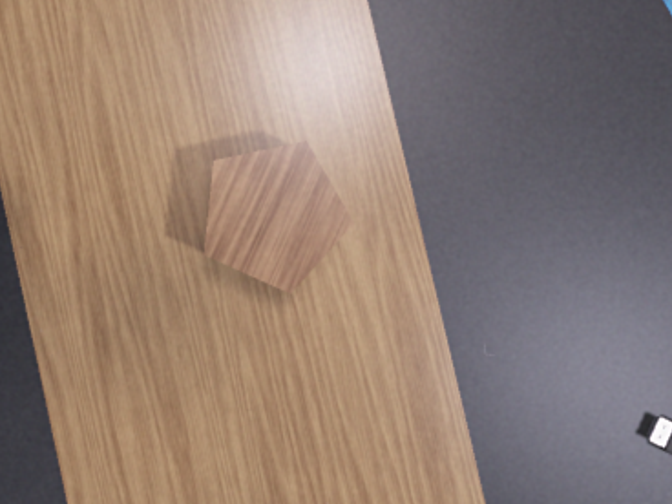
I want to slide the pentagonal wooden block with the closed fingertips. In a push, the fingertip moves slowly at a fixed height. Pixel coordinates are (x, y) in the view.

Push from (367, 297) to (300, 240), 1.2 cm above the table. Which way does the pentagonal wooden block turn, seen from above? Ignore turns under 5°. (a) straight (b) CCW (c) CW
a
